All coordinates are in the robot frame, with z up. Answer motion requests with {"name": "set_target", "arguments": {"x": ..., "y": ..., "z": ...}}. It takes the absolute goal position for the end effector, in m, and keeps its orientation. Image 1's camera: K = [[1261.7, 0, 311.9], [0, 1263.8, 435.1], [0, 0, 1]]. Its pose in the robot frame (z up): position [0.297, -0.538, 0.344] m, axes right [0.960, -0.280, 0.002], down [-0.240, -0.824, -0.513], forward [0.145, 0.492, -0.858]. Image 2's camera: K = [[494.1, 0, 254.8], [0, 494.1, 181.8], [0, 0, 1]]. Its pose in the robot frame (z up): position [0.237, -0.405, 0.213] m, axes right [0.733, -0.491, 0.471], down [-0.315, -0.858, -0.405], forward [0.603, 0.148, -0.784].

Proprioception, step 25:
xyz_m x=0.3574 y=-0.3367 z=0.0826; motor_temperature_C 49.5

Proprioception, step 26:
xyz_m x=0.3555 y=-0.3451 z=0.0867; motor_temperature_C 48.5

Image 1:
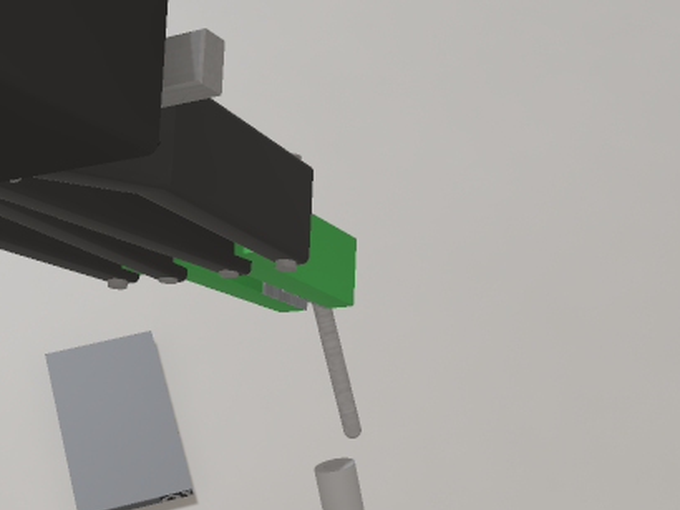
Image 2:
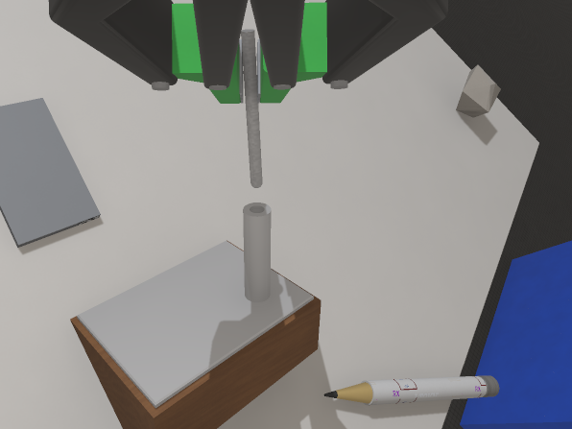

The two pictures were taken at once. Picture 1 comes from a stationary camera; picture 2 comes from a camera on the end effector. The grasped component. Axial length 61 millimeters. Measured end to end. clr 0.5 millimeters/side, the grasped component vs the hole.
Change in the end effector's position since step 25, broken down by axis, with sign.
x=-0.0019 y=-0.0084 z=0.0041
